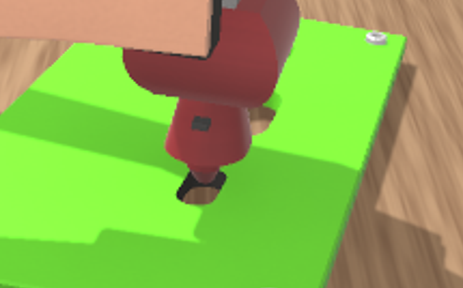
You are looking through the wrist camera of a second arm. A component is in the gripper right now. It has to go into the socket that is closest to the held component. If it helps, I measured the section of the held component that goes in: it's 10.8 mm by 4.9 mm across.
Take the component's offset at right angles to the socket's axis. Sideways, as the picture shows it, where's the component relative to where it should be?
Too far right
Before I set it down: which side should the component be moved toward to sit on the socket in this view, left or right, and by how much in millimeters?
Left, 0.6 millimeters
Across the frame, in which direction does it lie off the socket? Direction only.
right
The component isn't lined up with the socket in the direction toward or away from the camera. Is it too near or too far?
Too far
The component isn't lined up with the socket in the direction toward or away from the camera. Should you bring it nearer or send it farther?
Nearer
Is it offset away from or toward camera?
Away
